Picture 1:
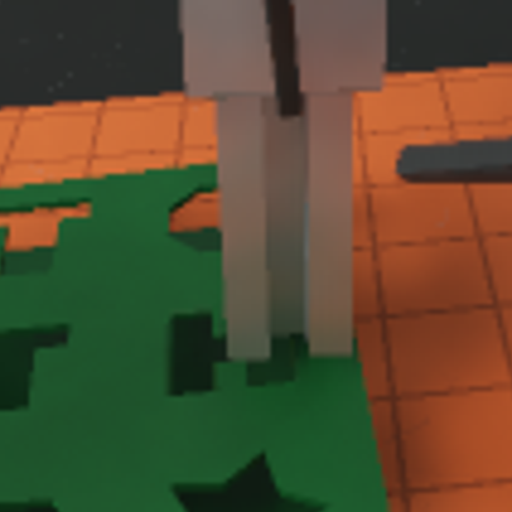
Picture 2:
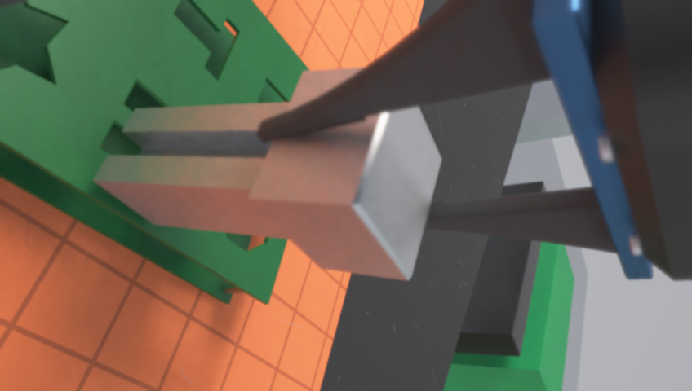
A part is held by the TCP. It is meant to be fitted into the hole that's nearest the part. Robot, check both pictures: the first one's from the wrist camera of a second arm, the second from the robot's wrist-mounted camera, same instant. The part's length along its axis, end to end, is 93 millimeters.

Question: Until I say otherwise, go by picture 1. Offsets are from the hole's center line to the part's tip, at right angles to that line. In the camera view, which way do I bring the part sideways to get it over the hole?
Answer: To the left
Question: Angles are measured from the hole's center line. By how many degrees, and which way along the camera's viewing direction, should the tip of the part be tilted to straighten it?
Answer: 8° away from the camera
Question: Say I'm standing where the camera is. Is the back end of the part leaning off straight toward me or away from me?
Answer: Away
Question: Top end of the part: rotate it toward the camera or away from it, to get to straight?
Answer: Toward
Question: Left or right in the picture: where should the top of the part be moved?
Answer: Left
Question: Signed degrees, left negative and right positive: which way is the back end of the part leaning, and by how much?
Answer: +6°
